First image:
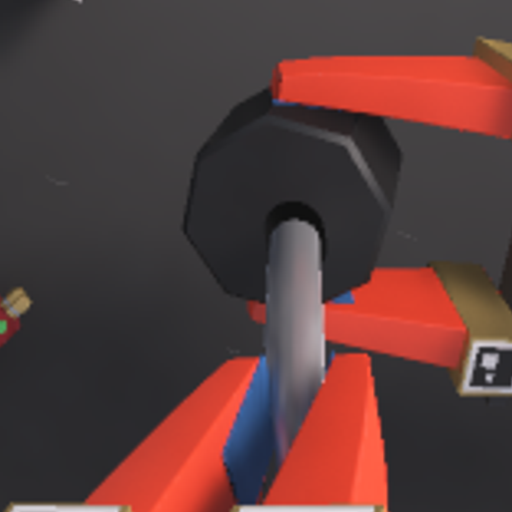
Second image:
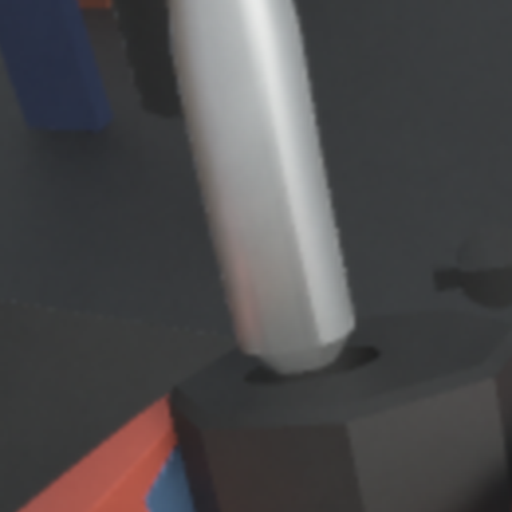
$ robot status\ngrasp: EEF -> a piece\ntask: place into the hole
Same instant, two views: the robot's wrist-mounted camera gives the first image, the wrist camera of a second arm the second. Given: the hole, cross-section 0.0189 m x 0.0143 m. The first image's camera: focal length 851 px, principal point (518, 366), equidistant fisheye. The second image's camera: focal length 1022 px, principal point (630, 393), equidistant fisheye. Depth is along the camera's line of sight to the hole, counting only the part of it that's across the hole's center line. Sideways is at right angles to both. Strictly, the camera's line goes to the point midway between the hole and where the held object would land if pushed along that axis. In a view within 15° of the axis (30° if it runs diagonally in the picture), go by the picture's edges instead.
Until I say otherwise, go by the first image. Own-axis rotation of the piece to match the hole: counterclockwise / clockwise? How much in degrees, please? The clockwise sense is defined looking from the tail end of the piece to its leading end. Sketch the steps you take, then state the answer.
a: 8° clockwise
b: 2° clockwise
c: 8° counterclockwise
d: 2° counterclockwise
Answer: Across its leading end, its midline runs from (280, 244) to (309, 243)
Matched to the hole, that would run from (280, 246) to (309, 241)
So it's rolled about 8° clockwise
Final answer: c

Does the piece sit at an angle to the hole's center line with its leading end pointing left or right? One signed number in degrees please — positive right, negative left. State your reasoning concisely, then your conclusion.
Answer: Leading end at (294, 243)
50 mm back along its center line: (295, 367)
If it were straight, that would be at (251, 364)
The difference has a component of 42.3 px right
At about 5.39 px/mm, that's 42.3 / 5.39 = 7.8 mm
Its tail end leans asin(7.8 / 50) = 9° that way, so its leading end points left
Final answer: -9

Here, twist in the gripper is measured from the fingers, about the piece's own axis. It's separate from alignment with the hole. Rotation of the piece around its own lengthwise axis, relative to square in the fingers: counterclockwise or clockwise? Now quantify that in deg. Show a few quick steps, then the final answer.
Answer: Across its leading end, its midline runs from (280, 244) to (309, 243)
Square in the fingers, that would run from (280, 246) to (309, 241)
So it's rolled about 8° clockwise
Final answer: clockwise, 8°
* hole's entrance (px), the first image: (295, 238)
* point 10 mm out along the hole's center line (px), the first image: (288, 257)
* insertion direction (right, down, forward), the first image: [-0.06, -0.56, 0.83]
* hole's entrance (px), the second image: (312, 364)
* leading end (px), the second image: (303, 360)
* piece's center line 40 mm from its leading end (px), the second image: (240, 65)
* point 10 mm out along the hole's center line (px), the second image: (298, 292)
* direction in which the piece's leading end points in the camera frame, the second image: [0.09, 0.88, 0.46]
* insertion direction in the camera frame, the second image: [0.10, 0.94, 0.31]
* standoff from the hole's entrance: 0.7 mm
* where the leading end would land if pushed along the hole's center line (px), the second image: (304, 365)
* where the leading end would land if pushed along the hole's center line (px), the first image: (295, 242)
